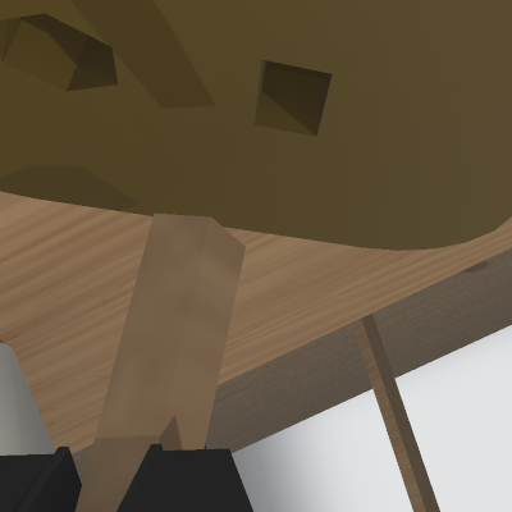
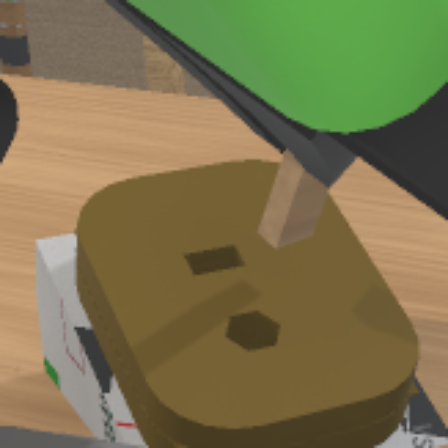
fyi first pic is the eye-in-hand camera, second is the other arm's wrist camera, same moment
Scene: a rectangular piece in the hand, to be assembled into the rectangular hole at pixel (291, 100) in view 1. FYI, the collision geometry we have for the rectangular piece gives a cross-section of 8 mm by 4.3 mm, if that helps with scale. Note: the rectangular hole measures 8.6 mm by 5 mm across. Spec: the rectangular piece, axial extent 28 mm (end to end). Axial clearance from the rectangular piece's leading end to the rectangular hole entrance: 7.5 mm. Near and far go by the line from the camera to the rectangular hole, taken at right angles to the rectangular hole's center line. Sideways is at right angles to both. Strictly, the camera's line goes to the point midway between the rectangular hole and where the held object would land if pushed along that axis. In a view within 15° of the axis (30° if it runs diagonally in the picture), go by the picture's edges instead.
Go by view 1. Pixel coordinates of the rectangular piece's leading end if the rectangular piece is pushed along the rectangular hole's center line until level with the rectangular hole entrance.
[222, 150]

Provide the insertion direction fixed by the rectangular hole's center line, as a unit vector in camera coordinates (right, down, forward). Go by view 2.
[-0.17, 0.73, 0.66]

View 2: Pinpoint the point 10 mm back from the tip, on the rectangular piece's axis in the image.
[302, 183]

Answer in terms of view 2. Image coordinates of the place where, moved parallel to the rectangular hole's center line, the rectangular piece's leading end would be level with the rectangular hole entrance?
[279, 269]

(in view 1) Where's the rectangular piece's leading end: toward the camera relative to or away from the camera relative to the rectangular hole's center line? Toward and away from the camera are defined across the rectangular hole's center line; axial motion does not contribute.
away

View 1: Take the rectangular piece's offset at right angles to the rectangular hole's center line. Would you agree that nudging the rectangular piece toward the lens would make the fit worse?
No

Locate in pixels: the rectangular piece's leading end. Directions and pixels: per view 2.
[285, 233]

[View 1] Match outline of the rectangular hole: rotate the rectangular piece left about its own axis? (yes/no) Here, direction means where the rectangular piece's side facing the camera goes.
no

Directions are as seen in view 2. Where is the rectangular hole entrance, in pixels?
[214, 260]

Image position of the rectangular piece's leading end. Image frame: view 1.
[202, 231]

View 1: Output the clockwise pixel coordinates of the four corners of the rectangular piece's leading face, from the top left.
[154, 213], [211, 217], [245, 246], [195, 243]

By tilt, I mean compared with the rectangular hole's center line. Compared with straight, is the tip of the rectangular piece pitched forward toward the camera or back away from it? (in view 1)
The tip is pitched forward toward the camera.

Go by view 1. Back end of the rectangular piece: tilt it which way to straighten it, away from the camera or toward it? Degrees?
Toward the camera, 10°

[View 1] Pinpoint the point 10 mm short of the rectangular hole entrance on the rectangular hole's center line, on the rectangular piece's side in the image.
[268, 218]

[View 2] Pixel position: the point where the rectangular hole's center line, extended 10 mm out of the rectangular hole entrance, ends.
[219, 212]

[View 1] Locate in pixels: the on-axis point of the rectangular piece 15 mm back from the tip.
[155, 434]

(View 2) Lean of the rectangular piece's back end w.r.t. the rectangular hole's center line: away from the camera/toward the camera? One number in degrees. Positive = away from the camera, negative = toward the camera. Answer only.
4
